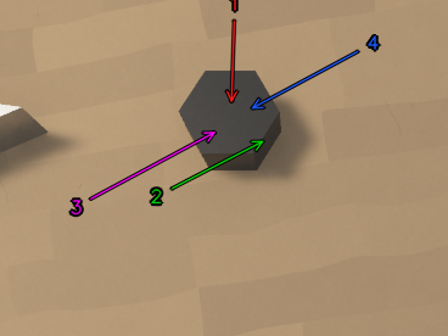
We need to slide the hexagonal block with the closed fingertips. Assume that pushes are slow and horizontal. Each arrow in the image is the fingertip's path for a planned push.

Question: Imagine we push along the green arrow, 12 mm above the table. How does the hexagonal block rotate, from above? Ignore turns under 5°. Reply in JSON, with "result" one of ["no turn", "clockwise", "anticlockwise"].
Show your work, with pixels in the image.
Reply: The push goes from (171, 188) to (262, 141).
In the image, it goes mostly right.
The center of mass is at (231, 121).
The push's line passes below the center of mass.
Pushing right, below the center of mass, turns it counterclockwise.
Answer: {"result": "anticlockwise"}
